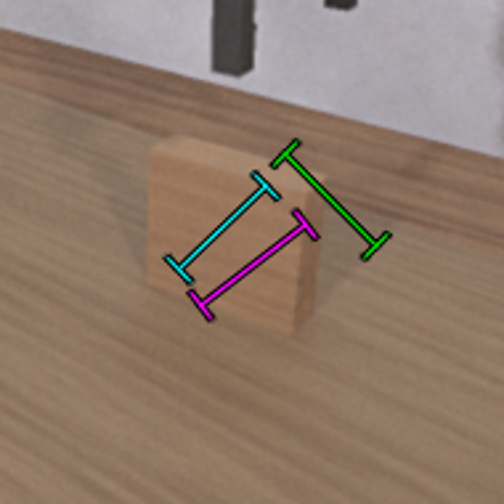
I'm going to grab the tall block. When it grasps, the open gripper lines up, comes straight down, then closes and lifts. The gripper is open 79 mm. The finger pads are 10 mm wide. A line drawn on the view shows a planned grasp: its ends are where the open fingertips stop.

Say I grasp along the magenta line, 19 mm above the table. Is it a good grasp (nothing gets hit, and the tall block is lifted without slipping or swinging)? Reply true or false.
true
